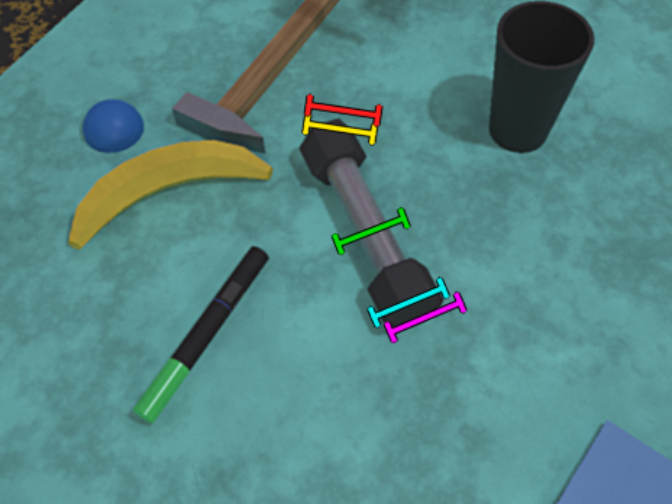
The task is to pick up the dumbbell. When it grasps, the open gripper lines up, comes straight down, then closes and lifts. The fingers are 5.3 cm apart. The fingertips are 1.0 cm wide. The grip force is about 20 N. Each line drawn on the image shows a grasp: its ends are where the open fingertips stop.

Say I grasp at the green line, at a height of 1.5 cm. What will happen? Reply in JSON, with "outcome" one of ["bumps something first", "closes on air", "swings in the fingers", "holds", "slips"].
{"outcome": "holds"}
